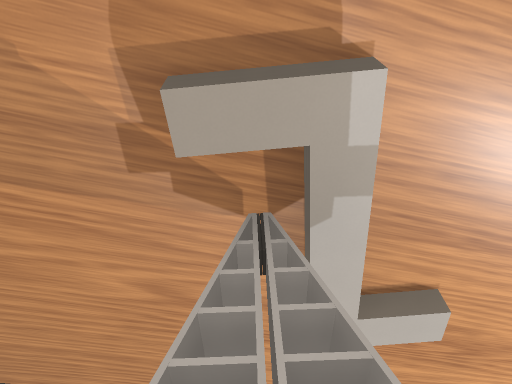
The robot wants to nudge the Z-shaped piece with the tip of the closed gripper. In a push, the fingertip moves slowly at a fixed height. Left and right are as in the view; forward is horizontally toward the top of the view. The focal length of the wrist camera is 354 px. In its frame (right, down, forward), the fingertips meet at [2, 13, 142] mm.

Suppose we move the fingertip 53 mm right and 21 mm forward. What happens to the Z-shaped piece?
It slides, and turns clockwise by about 25° (seen from above).

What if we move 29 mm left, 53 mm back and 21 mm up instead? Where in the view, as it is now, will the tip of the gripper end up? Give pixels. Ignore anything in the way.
[193, 352]
